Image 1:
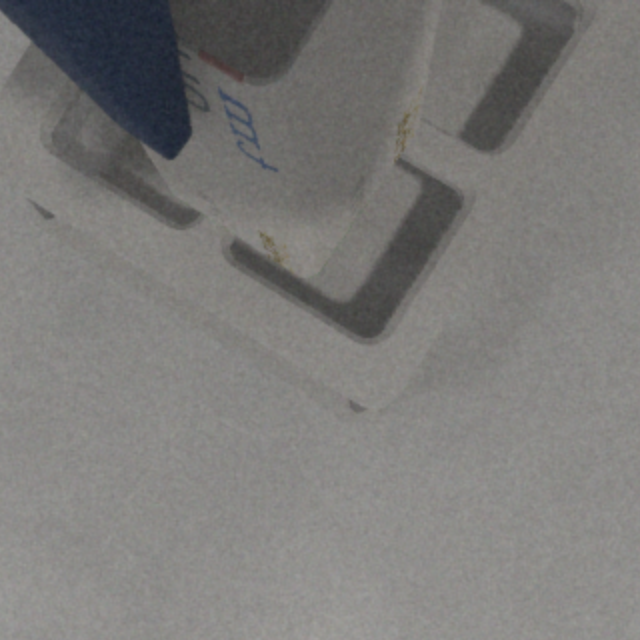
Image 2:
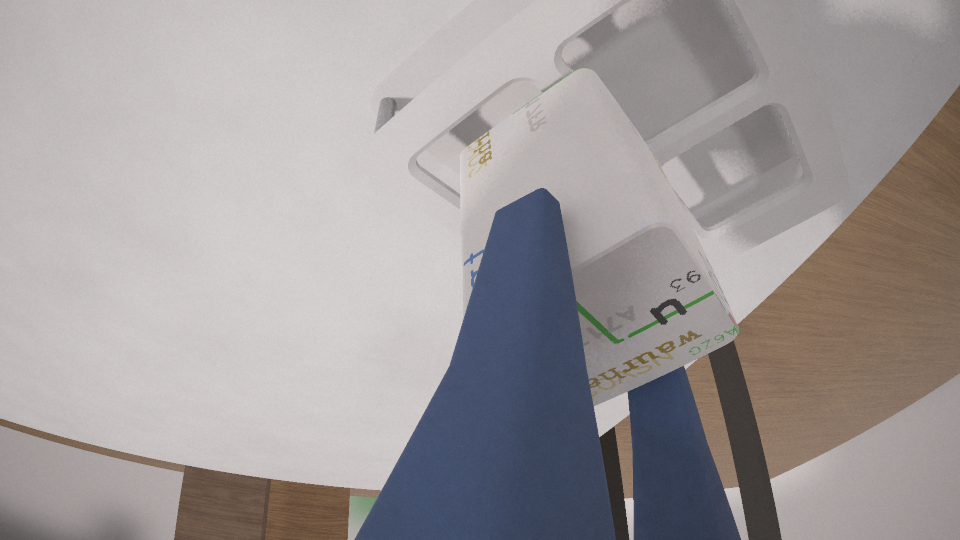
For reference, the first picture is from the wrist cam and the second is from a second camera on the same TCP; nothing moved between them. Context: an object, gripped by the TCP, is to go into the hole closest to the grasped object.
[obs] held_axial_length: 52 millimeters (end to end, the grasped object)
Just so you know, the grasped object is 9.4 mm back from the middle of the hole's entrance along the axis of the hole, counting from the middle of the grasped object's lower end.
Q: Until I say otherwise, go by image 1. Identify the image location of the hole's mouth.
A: (346, 219)

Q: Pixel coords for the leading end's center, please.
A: (289, 155)

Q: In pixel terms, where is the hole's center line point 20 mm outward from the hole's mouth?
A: (360, 160)

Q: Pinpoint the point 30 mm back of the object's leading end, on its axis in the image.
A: (264, 26)

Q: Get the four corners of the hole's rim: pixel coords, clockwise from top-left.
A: (318, 97), (474, 188), (375, 343), (222, 249)

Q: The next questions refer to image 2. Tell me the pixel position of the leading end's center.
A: (564, 162)

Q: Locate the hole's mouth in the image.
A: (514, 167)

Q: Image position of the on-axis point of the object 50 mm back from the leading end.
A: (611, 329)

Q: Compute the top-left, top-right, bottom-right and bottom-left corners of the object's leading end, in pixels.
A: (456, 155), (586, 63), (662, 171), (546, 242)

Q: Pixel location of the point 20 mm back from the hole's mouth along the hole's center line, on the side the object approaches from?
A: (520, 223)

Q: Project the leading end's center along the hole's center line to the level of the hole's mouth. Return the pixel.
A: (559, 138)

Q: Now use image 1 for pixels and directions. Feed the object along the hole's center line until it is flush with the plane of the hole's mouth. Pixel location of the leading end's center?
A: (289, 183)

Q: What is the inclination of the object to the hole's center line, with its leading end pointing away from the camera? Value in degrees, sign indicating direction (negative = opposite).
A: 2

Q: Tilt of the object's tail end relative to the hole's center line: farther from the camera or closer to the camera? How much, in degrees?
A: Closer, 2 deg

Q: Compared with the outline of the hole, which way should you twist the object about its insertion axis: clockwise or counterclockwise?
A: Twist it counterclockwise.

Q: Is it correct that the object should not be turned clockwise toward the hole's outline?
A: Yes

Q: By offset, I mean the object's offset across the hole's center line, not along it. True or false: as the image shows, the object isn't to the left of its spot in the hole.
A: False

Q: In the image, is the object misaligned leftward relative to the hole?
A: Yes

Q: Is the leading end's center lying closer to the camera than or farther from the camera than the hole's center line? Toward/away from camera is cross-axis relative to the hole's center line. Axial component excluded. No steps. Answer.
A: Farther

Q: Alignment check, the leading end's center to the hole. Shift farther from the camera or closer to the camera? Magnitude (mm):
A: Closer, 6.6 mm

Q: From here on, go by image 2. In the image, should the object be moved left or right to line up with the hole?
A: Left

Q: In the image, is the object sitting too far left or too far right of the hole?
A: Right

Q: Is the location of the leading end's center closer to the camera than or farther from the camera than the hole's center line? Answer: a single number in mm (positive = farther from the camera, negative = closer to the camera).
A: -7.4

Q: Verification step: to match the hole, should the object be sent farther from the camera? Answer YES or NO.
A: YES
